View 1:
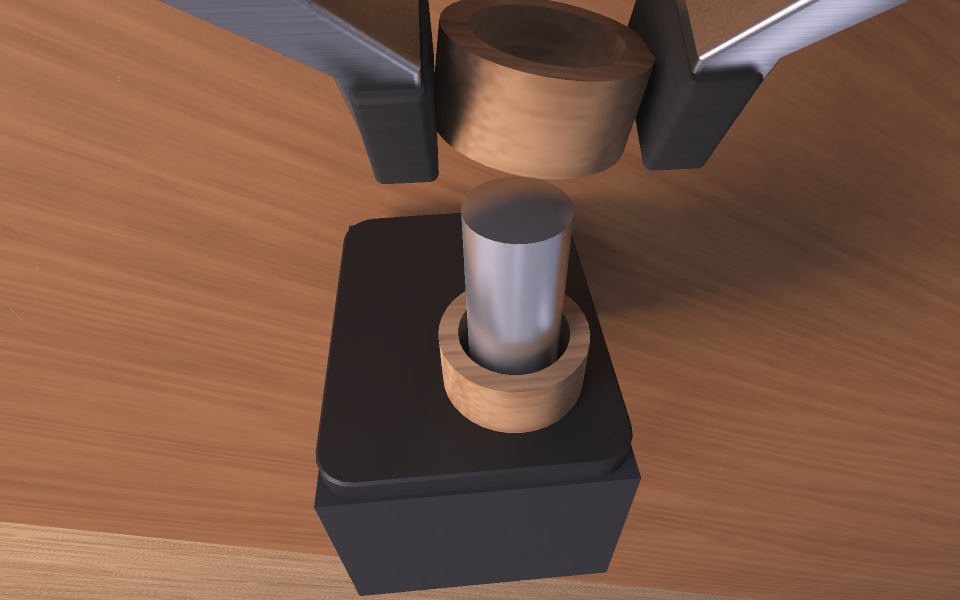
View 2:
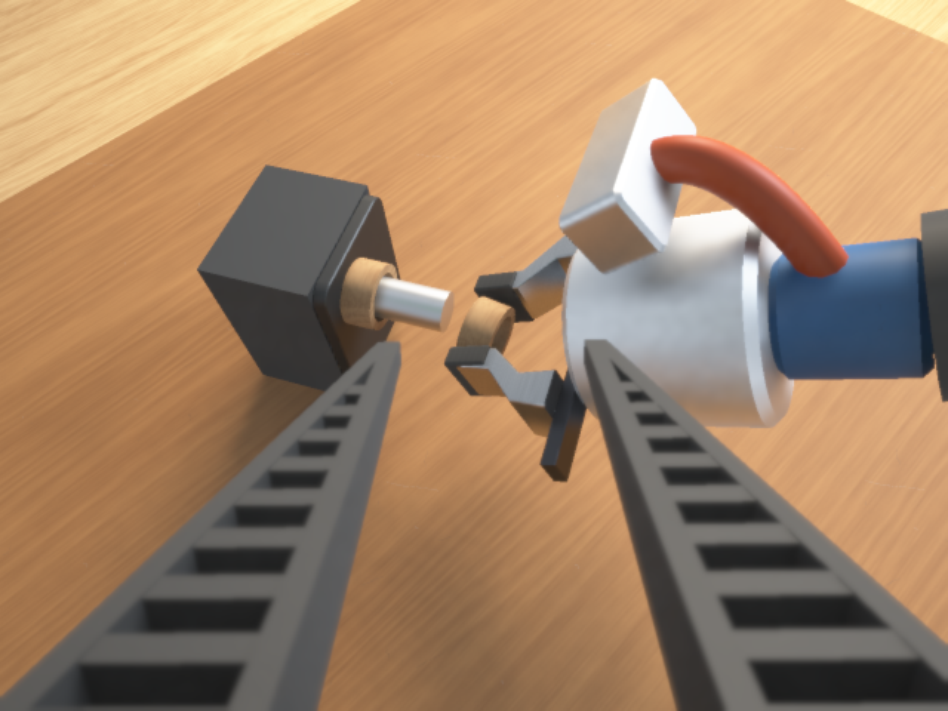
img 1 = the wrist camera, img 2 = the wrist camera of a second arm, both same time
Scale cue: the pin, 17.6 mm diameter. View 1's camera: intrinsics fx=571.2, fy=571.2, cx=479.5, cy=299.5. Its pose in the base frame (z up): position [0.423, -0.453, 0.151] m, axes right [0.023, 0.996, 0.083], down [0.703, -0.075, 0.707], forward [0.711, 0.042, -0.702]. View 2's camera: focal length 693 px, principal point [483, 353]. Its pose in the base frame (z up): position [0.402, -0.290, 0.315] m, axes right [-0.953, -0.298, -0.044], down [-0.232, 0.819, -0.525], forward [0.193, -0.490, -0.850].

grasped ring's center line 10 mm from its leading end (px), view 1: [542, 59]
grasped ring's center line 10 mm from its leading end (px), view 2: [492, 337]
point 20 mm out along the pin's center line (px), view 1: [521, 83]

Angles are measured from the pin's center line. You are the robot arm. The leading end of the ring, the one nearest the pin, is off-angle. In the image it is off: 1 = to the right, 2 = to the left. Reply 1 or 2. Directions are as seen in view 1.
2

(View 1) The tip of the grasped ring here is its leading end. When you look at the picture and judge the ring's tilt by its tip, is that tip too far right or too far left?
The tip is too far left.
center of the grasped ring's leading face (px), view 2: [471, 328]
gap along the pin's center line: 11 mm
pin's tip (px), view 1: [517, 208]

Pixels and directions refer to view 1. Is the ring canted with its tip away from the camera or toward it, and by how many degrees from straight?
Tip toward the camera, 1.8°

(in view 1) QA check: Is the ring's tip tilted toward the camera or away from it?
The tip is tilted 1.8° toward the camera.

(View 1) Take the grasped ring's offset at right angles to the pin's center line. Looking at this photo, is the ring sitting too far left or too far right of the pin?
It's sitting too far right.
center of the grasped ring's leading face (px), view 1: [528, 126]
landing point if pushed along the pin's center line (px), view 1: [525, 188]
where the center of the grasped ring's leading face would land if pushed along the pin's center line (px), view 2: [446, 323]
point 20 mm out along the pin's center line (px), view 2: [493, 322]

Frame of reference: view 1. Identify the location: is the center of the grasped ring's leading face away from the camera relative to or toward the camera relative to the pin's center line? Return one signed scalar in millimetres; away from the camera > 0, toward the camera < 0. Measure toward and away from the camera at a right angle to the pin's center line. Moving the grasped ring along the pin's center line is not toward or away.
5

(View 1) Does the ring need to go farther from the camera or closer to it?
Closer to the camera, by 5 mm.
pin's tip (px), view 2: [447, 312]
